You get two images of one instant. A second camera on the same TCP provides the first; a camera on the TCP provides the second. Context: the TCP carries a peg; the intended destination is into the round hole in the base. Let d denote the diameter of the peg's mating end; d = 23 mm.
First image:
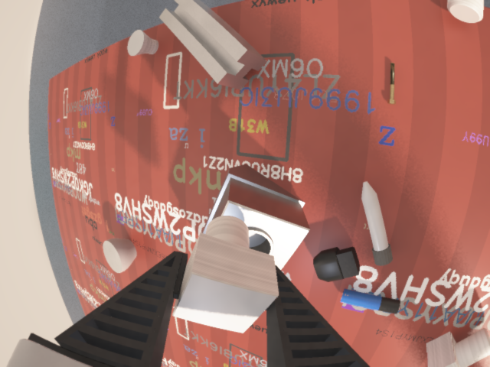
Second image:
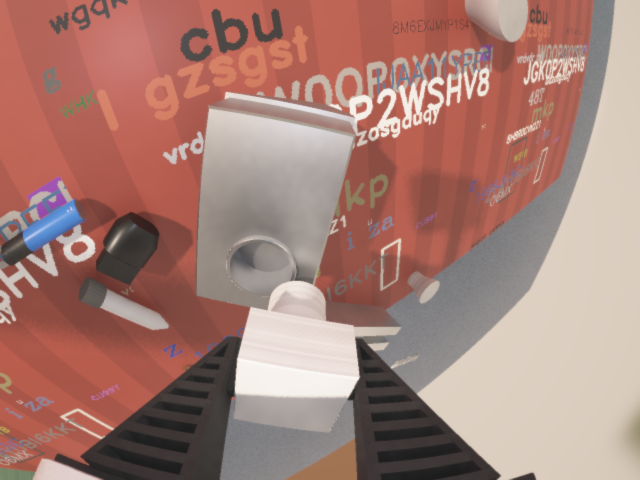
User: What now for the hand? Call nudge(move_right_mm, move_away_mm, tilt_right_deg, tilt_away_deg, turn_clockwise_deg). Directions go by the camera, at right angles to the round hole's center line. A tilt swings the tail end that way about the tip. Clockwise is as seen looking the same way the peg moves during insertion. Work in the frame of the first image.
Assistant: nudge(12.5, 15.8, 0, -2, 0)
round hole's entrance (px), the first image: (249, 249)
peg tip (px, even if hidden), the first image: (227, 230)
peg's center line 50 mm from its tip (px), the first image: (221, 307)
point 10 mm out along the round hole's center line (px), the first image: (249, 260)
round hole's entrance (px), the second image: (260, 269)
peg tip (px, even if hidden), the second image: (297, 300)
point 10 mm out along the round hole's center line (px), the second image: (256, 285)
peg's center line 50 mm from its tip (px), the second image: (289, 401)
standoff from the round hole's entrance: 2.6 mm
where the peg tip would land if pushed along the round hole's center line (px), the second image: (298, 296)
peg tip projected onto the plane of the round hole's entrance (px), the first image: (228, 227)
